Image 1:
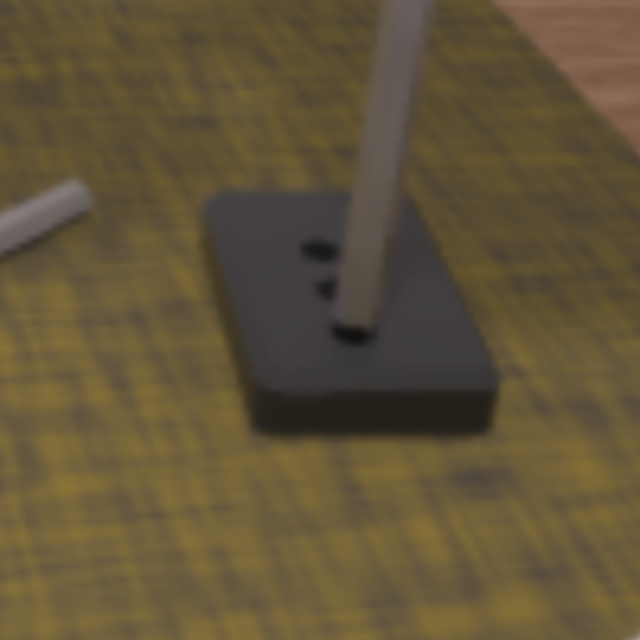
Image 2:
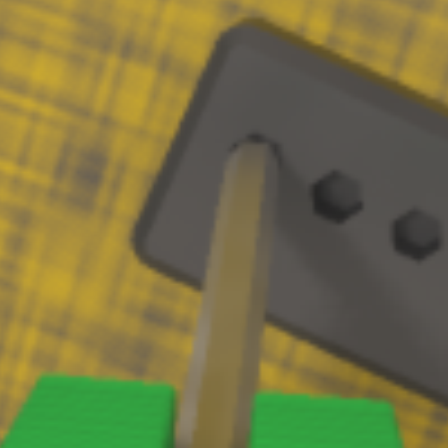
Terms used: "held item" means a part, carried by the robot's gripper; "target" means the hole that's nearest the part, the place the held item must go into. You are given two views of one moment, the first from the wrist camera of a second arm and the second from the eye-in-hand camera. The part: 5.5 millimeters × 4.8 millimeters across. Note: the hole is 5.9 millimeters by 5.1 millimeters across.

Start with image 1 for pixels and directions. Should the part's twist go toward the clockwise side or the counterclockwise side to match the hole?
clockwise
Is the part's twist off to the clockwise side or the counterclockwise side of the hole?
counterclockwise
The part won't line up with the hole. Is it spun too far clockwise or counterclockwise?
It's spun 19° too far counterclockwise.
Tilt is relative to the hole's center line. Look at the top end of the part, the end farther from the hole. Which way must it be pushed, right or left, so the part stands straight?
Left
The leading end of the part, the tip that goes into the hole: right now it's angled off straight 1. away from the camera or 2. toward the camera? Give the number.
2
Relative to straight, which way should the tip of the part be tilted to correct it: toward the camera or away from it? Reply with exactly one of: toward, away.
away
